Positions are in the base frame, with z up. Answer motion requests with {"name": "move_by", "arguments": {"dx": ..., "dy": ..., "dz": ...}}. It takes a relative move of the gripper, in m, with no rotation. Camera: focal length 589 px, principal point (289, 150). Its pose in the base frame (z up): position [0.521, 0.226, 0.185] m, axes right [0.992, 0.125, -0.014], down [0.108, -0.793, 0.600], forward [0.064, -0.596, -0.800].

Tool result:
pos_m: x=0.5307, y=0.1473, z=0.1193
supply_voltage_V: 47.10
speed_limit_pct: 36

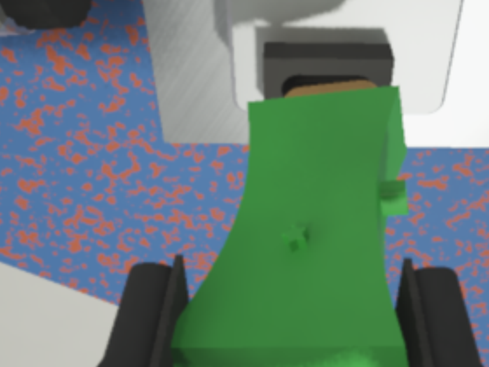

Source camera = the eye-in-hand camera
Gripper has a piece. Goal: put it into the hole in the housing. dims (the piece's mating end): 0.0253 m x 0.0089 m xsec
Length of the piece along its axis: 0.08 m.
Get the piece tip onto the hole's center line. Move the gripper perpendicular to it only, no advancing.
{"name": "move_by", "arguments": {"dx": 0.0006, "dy": -0.0074, "dz": 0.0000}}

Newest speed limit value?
36%
